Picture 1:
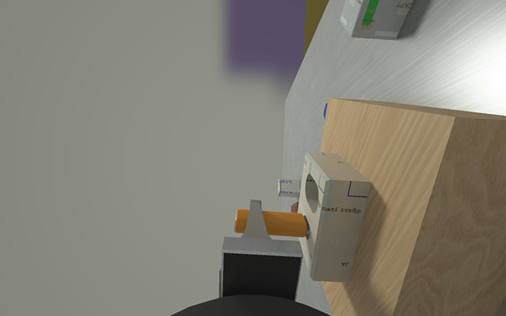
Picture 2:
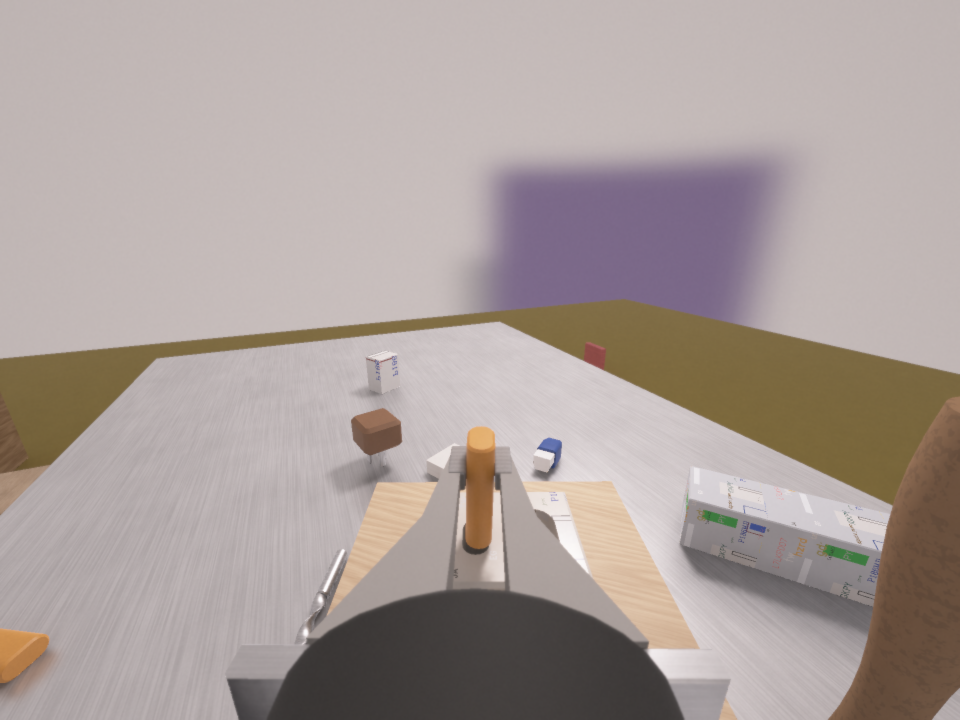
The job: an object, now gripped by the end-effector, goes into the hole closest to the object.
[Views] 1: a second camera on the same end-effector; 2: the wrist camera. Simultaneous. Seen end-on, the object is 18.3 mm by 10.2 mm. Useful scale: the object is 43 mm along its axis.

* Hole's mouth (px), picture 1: (306, 226)
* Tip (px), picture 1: (303, 225)
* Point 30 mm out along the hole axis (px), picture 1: (259, 224)
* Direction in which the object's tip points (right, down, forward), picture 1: [1.00, 0.08, 0.03]
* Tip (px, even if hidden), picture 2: (478, 532)
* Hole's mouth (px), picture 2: (475, 536)
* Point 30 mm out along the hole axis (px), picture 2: (475, 472)
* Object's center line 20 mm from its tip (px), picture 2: (479, 491)
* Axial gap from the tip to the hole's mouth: 1.7 mm
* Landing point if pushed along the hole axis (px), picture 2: (478, 536)
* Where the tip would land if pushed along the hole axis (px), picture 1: (306, 225)

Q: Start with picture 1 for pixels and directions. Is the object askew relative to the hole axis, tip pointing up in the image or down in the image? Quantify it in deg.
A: 1 degree down

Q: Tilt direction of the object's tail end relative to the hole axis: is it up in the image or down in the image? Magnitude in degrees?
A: 1 degree up

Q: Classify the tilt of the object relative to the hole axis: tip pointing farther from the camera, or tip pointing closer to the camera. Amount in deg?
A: 1 degree farther

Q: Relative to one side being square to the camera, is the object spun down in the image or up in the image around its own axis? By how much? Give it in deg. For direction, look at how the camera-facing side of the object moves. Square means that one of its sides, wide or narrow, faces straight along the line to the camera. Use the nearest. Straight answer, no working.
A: 33 degrees down

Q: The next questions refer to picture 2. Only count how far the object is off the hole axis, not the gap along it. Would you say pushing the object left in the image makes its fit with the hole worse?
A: No

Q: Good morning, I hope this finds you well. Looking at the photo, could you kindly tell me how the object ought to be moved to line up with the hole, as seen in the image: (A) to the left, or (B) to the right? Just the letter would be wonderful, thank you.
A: A
